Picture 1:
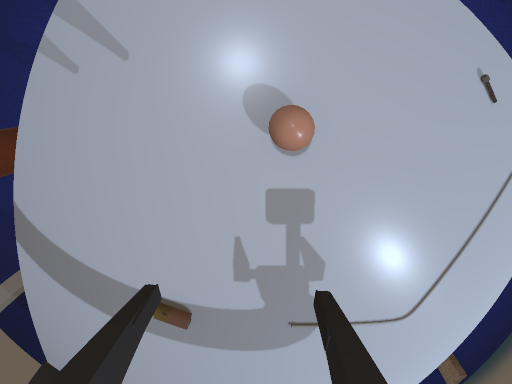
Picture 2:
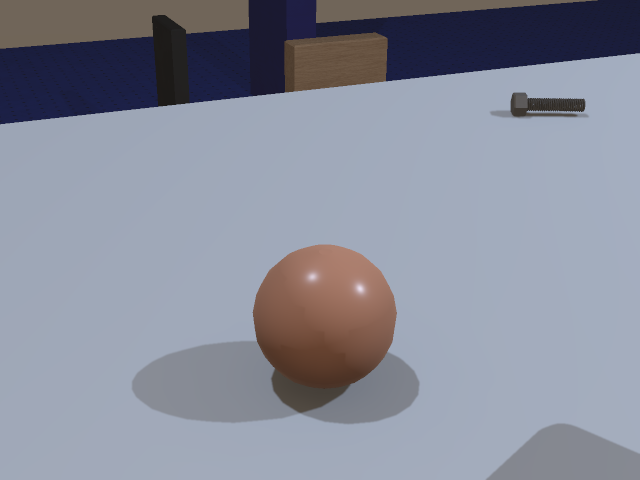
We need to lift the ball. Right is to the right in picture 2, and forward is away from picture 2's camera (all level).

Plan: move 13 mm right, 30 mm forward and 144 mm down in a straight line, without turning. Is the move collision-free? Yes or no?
Yes
